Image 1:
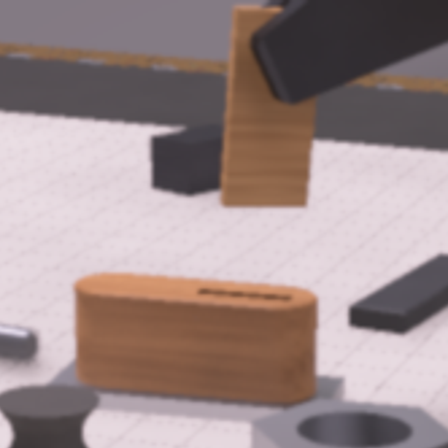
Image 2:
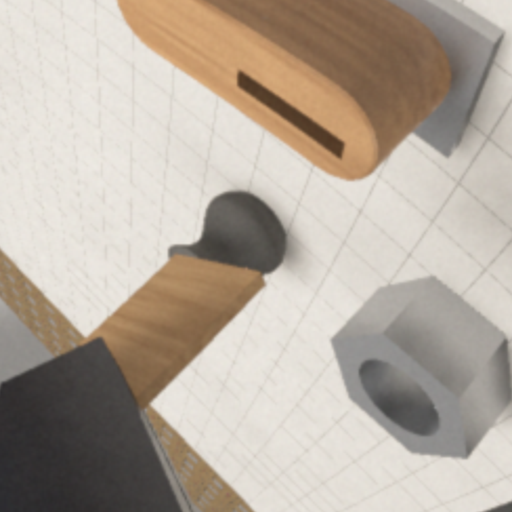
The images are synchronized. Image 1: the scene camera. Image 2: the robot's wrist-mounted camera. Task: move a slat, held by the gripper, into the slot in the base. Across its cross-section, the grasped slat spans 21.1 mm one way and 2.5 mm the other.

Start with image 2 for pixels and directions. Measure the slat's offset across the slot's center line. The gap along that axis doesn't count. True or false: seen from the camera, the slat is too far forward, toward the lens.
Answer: False

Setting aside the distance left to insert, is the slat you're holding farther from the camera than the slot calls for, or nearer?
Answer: Farther

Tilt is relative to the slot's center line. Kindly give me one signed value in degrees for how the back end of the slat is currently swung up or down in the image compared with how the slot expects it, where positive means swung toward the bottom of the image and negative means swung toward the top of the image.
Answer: +2°

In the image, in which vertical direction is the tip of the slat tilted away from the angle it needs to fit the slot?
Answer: Up

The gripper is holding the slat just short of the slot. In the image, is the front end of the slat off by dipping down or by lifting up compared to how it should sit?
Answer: up

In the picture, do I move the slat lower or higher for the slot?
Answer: Move it higher in the picture.

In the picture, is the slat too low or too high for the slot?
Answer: It's too low in the picture.

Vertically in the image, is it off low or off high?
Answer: Low

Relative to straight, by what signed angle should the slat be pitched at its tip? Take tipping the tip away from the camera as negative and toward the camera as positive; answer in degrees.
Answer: +3°

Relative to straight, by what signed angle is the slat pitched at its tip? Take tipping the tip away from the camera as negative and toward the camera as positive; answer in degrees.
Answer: -3°

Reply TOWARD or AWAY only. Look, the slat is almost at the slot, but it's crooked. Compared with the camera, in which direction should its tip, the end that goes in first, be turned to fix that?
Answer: TOWARD

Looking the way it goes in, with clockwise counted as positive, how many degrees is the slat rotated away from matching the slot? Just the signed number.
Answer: -37

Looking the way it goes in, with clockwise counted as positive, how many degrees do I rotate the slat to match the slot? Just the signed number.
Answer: +37

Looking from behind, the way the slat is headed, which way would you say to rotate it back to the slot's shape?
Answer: Clockwise.
